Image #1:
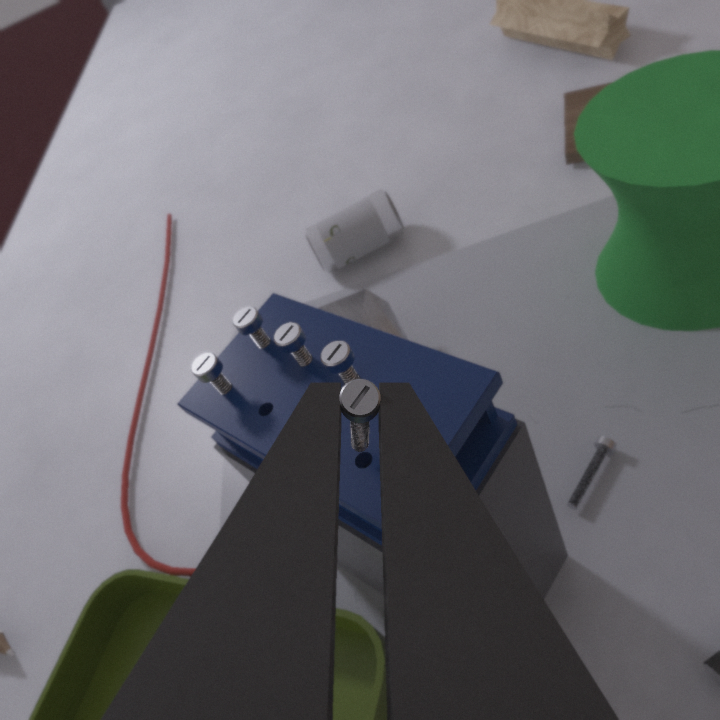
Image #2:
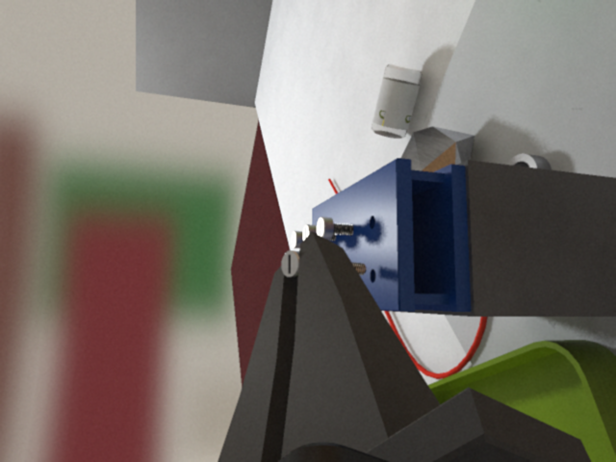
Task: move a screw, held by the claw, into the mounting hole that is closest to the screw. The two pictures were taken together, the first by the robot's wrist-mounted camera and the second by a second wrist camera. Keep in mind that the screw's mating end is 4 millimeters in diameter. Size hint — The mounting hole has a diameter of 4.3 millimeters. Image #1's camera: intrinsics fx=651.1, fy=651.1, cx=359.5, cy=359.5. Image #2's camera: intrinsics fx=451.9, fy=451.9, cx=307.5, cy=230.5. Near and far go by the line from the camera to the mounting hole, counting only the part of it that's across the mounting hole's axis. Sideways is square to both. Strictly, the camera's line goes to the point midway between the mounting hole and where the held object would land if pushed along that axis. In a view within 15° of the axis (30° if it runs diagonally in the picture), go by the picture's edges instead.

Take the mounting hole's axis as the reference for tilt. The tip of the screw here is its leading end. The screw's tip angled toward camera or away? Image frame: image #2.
away
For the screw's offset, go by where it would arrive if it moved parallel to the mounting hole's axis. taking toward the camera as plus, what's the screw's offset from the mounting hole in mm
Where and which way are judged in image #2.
-1.3 mm
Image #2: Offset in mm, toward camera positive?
-1.3 mm
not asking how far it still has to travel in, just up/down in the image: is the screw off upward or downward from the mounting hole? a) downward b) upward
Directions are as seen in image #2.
b
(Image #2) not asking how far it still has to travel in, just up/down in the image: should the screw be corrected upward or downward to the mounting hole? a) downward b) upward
a
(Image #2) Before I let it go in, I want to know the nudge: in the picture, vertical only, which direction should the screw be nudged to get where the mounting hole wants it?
Down
